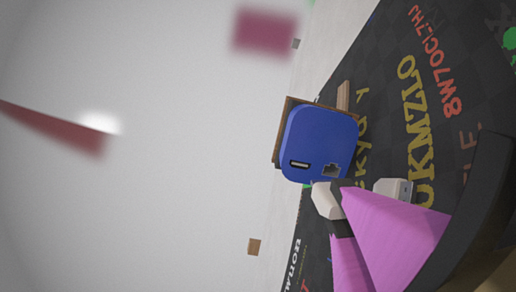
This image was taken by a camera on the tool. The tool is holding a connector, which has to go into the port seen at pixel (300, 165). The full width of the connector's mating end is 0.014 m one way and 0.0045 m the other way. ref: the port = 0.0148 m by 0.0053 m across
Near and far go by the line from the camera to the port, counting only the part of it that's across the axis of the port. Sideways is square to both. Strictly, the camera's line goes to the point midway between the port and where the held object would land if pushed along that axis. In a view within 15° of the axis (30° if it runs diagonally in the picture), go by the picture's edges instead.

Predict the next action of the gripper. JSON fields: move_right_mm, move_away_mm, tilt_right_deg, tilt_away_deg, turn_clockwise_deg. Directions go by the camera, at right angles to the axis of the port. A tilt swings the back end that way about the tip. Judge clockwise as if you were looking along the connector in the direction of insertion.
{"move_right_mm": -7.1, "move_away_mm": -7.5, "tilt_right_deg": -3, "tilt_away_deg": 0, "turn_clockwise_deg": 10}
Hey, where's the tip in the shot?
(321, 182)
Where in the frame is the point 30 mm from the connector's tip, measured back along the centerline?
(341, 212)
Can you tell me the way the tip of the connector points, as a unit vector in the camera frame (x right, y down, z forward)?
[0.00, -0.26, 0.97]
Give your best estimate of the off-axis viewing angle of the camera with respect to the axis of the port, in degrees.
24 deg
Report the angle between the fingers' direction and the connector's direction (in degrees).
3 deg
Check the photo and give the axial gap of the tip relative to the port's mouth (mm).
19.9 mm
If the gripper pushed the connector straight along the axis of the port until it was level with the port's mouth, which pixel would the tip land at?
(314, 169)
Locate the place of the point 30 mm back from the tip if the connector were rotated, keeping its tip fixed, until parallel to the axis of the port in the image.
(338, 213)
